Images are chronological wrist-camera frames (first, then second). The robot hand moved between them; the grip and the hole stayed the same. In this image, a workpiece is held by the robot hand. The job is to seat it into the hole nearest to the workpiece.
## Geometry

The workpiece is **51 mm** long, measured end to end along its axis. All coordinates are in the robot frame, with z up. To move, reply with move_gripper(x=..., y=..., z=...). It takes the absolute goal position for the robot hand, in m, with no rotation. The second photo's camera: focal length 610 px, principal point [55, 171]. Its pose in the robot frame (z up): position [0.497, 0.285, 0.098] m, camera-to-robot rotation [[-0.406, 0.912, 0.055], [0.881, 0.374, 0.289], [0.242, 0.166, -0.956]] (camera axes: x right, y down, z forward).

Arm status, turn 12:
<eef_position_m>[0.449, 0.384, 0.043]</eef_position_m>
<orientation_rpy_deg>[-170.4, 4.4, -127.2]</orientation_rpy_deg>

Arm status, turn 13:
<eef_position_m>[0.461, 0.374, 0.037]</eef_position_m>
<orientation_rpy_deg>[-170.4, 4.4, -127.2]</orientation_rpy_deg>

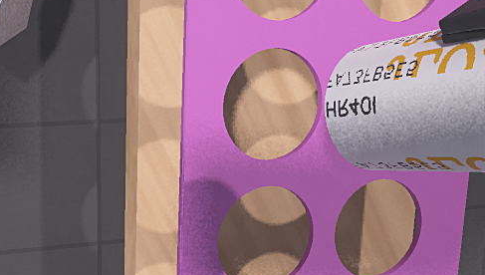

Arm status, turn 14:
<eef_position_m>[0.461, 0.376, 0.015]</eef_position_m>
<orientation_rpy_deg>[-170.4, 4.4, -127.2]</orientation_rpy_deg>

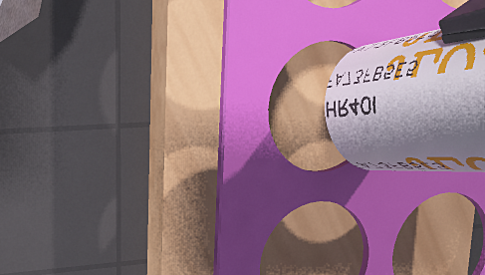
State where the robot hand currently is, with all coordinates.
[0.461, 0.376, 0.015]

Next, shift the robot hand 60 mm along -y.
move_gripper(x=0.461, y=0.316, z=0.015)

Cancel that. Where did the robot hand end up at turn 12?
[0.449, 0.384, 0.043]
